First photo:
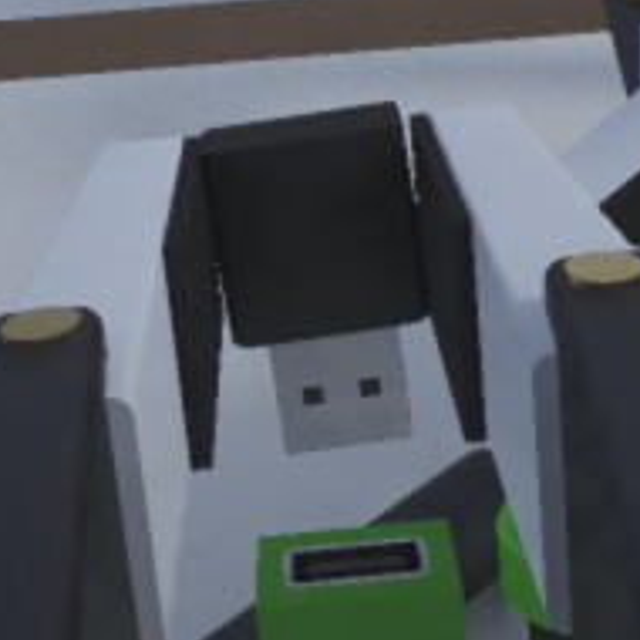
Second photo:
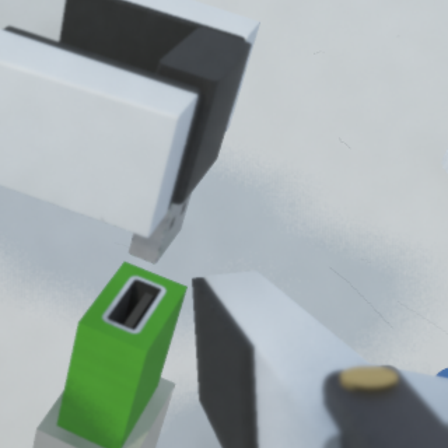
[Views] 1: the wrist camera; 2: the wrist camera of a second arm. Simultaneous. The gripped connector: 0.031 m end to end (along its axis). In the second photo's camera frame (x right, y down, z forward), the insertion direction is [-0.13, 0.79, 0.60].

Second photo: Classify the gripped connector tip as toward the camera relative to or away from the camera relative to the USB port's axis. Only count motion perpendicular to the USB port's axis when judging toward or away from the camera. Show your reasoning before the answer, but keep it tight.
The second photo: bottom at (154, 241), USB port at (134, 303)
The first photo: bottom at (349, 434), USB port at (355, 562)
Let g be the gap along the axis, d the offset away from the second photo's camera, and s the offset to the right in the second photo
s ≈ 0.6 mm
In the second photo it looks 9.9 mm out along the axis: 0.78 g + 0.62 d = 9.9
In the first photo it looks 0.6 mm across the axis (right is positive): -0.98 d - 0.22 s = 0.6
Solving: g = 13.3 mm, d = -0.7 mm
Answer: toward

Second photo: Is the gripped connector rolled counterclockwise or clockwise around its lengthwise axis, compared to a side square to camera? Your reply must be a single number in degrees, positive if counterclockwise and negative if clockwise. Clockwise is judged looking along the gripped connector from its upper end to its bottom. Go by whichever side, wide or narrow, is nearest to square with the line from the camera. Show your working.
Across its bottom, its midline runs from (141, 236) to (168, 247)
Square to the camera, that would run from (140, 238) to (169, 245)
So it's rolled about 12° clockwise
Answer: -12

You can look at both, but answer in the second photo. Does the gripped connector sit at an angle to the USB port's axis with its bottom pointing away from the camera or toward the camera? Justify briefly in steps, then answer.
If it were straight, the gripped connector would be seen about 56° from end-on
It's seen about 59° from end-on
Its upper end leans 59 - 56 = 3° away from the camera, so its bottom points toward the camera
Answer: toward

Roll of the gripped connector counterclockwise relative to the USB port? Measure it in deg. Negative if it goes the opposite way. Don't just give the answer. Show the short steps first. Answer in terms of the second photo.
Across its bottom, its midline runs from (141, 236) to (168, 247)
Matched to the USB port, that would run from (141, 236) to (168, 247)
So it's rolled about 0°
Answer: 0

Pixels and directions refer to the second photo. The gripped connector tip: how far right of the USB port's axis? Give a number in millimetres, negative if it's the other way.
0.6

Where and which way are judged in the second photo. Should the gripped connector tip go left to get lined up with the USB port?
yes
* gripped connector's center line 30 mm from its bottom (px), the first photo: (300, 133)
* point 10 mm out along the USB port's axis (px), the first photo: (346, 469)
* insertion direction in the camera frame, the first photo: [0.10, 0.96, 0.25]
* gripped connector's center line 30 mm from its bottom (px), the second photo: (206, 56)
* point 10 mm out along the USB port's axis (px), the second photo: (147, 254)
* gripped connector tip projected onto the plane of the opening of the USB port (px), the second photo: (137, 307)
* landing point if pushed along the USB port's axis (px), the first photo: (361, 557)

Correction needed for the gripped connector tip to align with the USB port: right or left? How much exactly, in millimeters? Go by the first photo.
left, 0.6 mm
